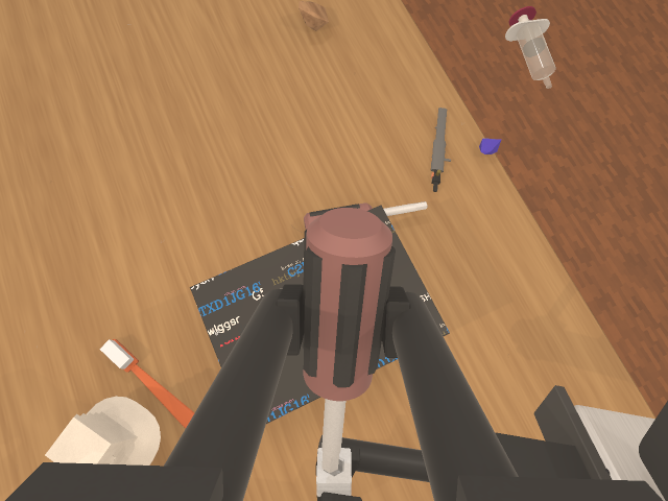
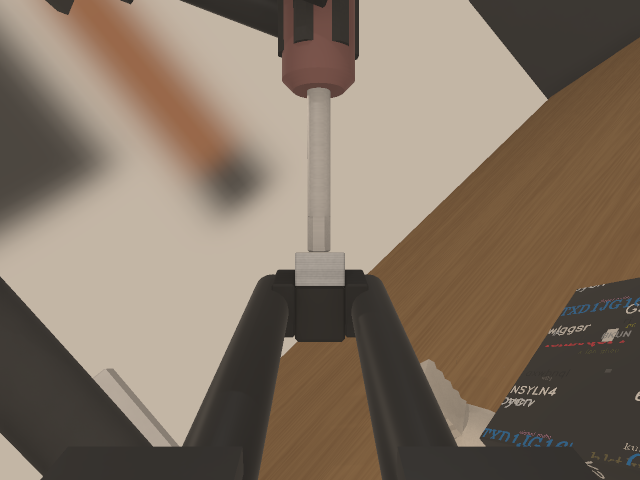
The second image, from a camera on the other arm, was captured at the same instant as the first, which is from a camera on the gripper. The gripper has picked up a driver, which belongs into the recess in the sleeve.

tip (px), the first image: (330, 465)
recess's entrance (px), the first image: (334, 464)
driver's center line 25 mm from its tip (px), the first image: (333, 421)
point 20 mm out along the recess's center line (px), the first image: (334, 430)
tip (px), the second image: (319, 251)
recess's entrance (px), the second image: (320, 252)
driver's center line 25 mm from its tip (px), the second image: (318, 164)
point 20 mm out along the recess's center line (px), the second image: (320, 182)
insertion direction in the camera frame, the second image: [0.00, 1.00, -0.03]
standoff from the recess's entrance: 0.3 mm
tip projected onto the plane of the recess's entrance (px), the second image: (319, 252)
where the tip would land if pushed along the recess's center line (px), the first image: (330, 465)
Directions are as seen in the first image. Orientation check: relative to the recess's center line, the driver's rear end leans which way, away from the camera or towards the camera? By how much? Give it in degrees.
0°
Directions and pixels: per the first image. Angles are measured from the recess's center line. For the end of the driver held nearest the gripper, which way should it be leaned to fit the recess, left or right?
left
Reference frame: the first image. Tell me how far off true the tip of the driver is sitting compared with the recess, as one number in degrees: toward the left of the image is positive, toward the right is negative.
3°
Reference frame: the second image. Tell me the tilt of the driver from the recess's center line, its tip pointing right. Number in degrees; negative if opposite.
0
